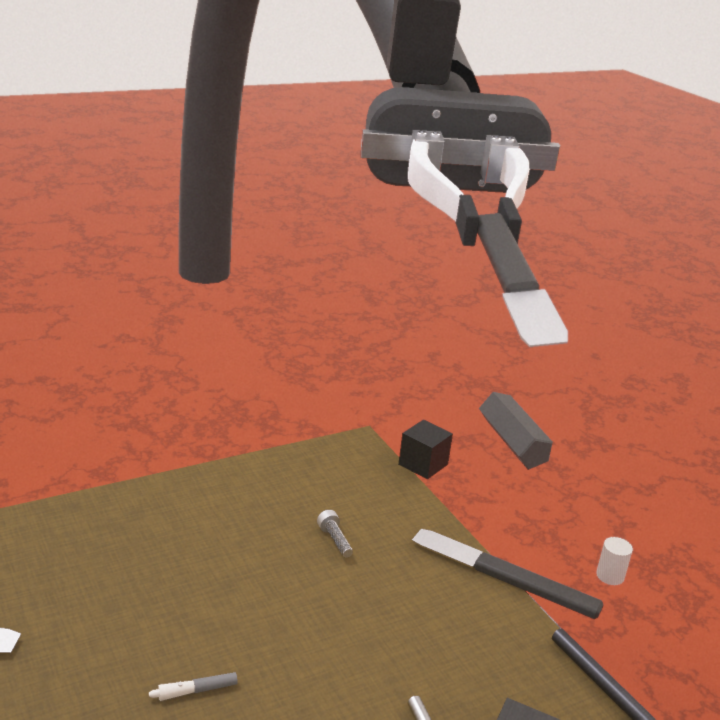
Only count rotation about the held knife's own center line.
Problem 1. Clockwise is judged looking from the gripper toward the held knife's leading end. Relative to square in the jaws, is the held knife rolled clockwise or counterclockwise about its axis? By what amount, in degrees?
clockwise, 9.7°

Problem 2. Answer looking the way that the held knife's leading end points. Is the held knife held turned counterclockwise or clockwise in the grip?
clockwise

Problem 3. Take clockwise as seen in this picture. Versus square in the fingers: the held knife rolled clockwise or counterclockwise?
counterclockwise

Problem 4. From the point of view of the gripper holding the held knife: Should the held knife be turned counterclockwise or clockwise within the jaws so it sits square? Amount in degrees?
counterclockwise, 9.7°
